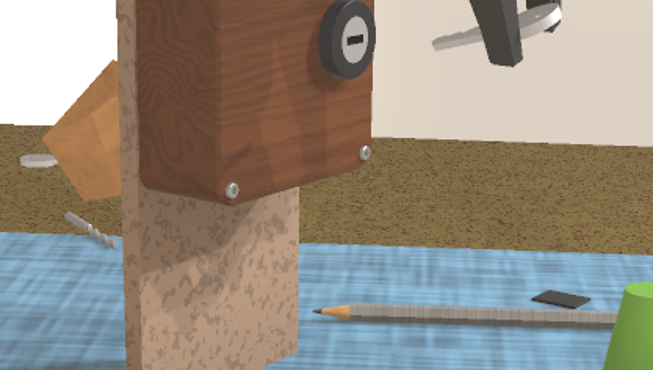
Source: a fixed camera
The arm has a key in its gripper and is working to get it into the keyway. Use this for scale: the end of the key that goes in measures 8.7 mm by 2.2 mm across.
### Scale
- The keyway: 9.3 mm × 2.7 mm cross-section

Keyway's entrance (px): (355, 39)
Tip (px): (435, 43)
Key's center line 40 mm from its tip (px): (533, 22)
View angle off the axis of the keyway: 56°
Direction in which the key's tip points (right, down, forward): [-0.71, 0.01, 0.71]
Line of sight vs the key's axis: 47°
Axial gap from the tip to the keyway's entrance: 30.9 mm
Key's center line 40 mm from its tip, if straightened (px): (549, 57)
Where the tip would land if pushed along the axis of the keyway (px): (352, 33)

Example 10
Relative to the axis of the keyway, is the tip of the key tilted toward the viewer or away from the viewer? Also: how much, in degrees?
Away, 13°

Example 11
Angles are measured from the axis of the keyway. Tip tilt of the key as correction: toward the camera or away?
As correction, the tip should be tilted 13° toward the camera.

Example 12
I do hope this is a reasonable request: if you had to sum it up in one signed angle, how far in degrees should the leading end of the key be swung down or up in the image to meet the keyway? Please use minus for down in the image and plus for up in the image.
+14°

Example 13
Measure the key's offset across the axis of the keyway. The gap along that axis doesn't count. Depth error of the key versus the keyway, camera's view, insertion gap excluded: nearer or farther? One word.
nearer

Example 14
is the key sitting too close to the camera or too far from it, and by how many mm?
too close to the camera, 1.9 mm

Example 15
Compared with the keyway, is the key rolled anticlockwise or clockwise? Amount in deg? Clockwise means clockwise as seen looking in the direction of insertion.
Anticlockwise, 19°

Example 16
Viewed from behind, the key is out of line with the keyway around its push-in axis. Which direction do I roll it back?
Clockwise
